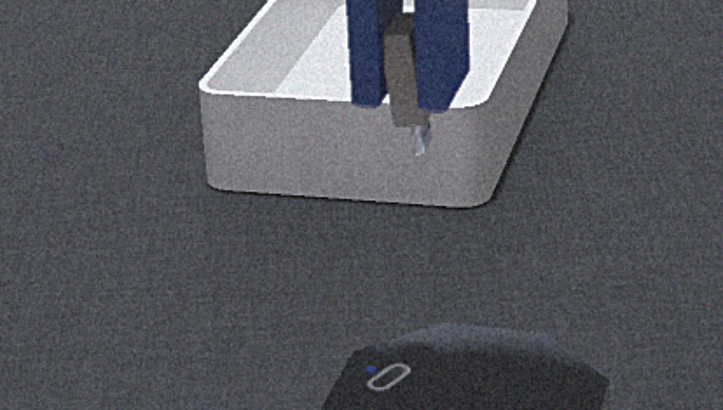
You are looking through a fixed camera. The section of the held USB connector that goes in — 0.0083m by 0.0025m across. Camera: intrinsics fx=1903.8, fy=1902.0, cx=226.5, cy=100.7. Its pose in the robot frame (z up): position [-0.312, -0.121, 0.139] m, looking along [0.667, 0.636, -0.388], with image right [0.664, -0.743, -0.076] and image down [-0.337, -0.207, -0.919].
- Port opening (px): (389, 377)
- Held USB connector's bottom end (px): (422, 145)
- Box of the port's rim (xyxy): [372, 366, 405, 387]
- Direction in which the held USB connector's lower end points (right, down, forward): [0.19, 0.90, 0.40]
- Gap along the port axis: 43.6 mm
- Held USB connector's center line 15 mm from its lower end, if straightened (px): (419, 71)
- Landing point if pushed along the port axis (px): (430, 346)
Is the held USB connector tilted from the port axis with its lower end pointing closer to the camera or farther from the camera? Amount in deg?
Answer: 1.7 deg farther
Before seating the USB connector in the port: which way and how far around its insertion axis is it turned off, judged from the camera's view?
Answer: counterclockwise 22.9°
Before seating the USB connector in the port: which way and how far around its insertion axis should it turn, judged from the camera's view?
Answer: clockwise 22.9°
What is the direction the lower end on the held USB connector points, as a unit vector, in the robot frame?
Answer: [0.09, -0.07, -0.99]
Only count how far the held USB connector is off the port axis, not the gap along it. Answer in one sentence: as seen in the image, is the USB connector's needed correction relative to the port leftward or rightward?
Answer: Its needed correction is leftward.
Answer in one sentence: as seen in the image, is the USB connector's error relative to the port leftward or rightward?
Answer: Its error is rightward.
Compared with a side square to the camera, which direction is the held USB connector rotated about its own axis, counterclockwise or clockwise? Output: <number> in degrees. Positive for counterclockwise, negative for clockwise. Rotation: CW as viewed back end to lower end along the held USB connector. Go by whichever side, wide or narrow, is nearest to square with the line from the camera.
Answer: -17.4
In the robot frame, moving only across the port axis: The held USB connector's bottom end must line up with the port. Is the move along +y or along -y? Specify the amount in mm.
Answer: 0.1 mm -y
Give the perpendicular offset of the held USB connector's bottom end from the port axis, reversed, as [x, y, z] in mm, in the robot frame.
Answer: [-13.6, -0.1, 0.0]
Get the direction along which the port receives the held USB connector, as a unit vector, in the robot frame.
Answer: [0.00, 0.00, -1.00]
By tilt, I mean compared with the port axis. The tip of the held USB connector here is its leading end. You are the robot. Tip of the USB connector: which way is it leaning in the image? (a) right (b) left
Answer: a
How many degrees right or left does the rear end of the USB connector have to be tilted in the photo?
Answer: 6.3° right.
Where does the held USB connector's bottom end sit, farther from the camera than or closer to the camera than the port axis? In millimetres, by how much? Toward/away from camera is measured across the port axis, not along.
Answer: 10.8 mm farther
